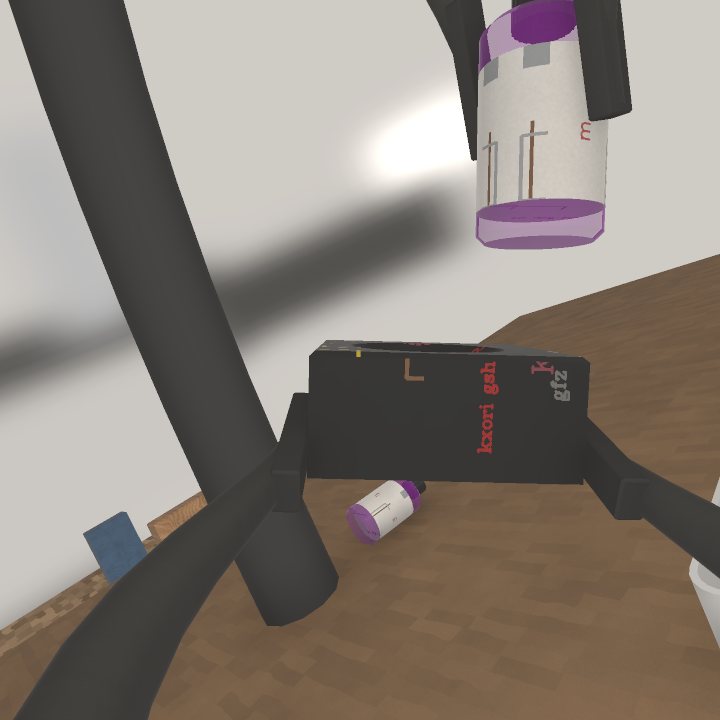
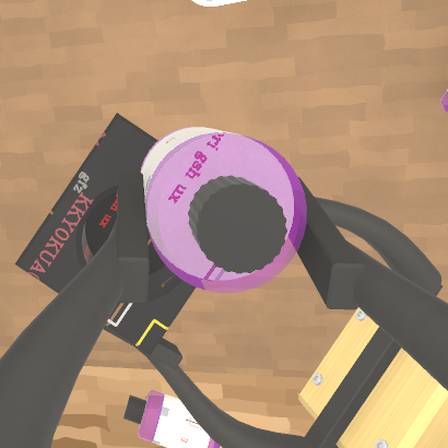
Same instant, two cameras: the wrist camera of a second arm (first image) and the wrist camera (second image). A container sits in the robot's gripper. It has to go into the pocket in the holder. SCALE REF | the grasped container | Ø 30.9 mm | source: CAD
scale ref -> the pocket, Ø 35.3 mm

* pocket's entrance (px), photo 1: (426, 347)
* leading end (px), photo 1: (537, 243)
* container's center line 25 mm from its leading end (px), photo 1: (540, 142)
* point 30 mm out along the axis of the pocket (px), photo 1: (430, 229)
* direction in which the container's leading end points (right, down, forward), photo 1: [0.00, 1.00, 0.07]
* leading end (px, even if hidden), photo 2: (194, 181)
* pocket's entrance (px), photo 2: (135, 242)
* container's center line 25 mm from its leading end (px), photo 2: (207, 194)
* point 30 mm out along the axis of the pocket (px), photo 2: (140, 265)
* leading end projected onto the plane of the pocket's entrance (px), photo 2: (183, 172)
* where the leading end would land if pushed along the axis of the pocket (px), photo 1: (532, 349)
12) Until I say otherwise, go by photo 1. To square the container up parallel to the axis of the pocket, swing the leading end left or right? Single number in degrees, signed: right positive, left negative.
-1.3
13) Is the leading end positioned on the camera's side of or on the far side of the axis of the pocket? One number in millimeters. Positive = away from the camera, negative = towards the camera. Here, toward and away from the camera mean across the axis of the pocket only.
6.3
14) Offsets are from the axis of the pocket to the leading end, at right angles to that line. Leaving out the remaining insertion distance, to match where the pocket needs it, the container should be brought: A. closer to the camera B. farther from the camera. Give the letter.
A
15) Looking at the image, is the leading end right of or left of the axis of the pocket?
right
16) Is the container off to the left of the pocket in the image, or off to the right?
It's off to the right.
